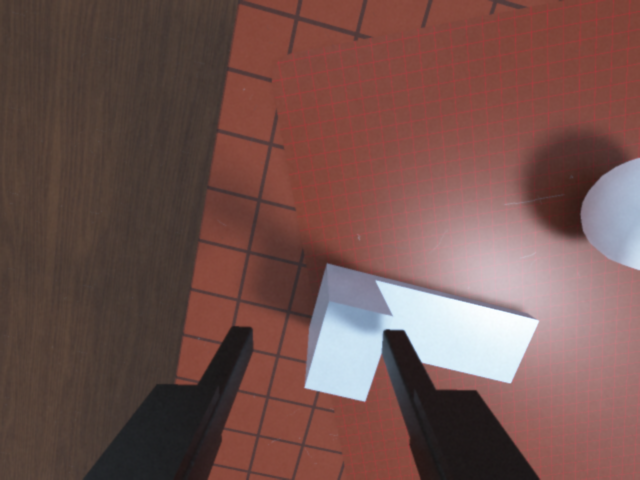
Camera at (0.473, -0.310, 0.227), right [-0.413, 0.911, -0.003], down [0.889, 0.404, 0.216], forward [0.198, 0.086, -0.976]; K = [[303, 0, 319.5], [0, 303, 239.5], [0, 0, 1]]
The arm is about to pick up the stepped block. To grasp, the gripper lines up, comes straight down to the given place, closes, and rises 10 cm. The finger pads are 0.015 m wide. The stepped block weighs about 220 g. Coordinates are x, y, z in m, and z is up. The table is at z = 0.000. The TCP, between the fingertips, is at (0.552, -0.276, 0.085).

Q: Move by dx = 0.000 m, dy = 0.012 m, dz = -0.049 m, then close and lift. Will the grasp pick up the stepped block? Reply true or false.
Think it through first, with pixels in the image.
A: Open fingertips: (285, 307) and (383, 309)
Their height above the table: 0.036 m
Way in: clear.
The fingers overlap it by 0.035 m from their tips.
Width at the pads: 0.039 m
Once gripped, the pads press on it about 10° from head-on.
Weight: about 220 g
Center of mass: (384, 325), 0.035 m horizontally from the middle of where it's gripped
The pads can hold that.
Answer: true

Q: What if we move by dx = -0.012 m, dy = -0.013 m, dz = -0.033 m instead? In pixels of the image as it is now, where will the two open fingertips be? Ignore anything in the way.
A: (253, 286) and (361, 288)

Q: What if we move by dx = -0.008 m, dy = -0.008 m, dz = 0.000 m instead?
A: (245, 320) and (375, 323)
